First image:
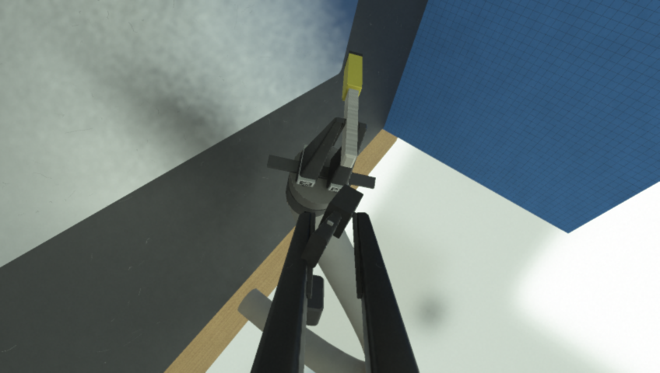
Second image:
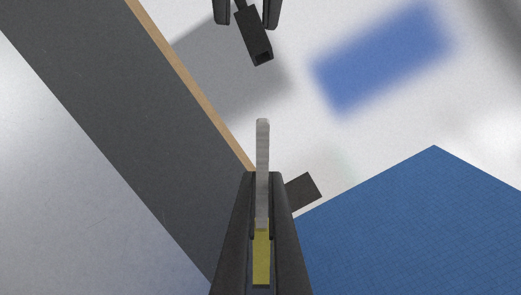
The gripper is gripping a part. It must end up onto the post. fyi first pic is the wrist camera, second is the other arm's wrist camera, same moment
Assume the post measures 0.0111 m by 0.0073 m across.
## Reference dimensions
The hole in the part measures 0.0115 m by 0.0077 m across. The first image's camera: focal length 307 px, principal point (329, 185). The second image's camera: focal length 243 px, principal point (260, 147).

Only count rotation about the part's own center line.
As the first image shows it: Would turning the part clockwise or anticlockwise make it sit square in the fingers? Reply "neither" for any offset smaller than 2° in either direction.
anticlockwise

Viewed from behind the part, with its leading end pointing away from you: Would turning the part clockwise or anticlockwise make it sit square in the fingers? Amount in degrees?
22.9° anticlockwise

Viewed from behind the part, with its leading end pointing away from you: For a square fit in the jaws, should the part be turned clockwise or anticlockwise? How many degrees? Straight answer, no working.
22.9° anticlockwise

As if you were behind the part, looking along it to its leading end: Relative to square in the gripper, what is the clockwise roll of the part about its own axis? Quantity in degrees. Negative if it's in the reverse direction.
22.9
